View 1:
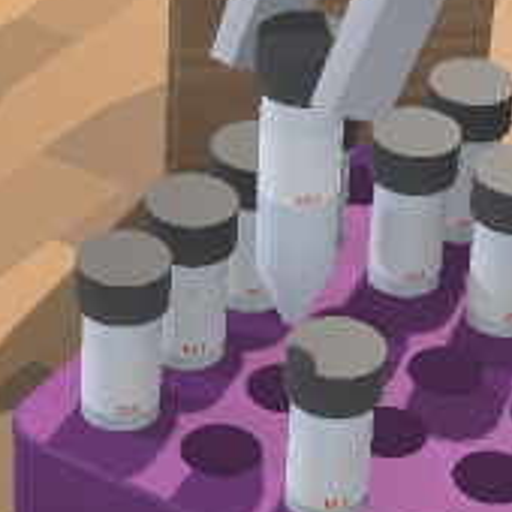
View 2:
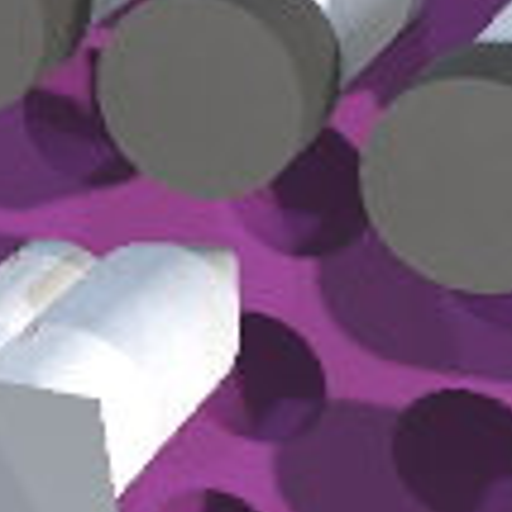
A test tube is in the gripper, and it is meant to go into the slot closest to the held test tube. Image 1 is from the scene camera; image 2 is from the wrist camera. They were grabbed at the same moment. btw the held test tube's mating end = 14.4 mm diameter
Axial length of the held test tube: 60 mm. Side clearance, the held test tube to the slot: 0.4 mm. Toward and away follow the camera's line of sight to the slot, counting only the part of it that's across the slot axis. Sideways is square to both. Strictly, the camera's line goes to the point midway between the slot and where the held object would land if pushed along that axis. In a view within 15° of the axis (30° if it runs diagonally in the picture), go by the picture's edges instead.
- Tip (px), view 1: (291, 318)
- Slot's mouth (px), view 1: (285, 387)
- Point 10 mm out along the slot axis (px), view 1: (288, 345)
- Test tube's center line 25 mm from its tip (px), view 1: (297, 206)
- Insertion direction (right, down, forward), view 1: [-0.04, 0.81, 0.58]
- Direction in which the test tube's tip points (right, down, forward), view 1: [-0.03, 0.81, 0.58]
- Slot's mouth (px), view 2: (297, 187)
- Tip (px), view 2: (218, 262)
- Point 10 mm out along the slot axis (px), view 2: (258, 226)
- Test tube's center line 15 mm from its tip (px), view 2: (149, 331)
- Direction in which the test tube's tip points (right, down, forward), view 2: [0.50, -0.37, 0.79]
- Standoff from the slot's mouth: 17.2 mm
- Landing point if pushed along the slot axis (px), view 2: (287, 192)
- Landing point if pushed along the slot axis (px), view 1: (287, 391)
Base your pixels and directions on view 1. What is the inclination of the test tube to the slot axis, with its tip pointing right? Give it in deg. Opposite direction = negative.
1
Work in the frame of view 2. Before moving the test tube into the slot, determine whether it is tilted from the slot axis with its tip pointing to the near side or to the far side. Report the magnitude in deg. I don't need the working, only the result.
0°
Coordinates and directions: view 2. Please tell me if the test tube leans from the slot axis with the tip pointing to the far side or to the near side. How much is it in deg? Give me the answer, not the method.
0°
